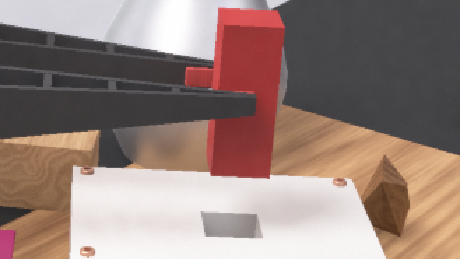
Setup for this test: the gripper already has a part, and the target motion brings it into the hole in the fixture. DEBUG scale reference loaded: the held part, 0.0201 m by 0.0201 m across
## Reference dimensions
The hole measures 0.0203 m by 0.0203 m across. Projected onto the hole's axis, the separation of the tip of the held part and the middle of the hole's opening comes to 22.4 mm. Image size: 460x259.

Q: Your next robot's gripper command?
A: It's lined up and straight, so slide it straight in.
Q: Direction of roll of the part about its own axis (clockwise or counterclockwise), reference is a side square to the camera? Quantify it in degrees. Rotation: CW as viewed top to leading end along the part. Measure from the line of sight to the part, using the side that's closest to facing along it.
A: 8° counterclockwise
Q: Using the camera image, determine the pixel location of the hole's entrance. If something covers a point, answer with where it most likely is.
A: (231, 225)
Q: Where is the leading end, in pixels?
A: (237, 166)
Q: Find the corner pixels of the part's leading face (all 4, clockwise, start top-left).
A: (205, 154), (262, 156), (269, 178), (210, 176)
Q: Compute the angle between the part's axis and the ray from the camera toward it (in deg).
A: 68
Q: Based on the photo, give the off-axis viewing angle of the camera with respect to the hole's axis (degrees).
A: 65
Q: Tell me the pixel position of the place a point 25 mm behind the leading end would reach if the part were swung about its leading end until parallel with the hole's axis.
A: (243, 98)
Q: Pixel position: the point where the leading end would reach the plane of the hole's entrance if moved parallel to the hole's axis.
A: (231, 225)
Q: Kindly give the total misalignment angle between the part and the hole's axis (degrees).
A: 1
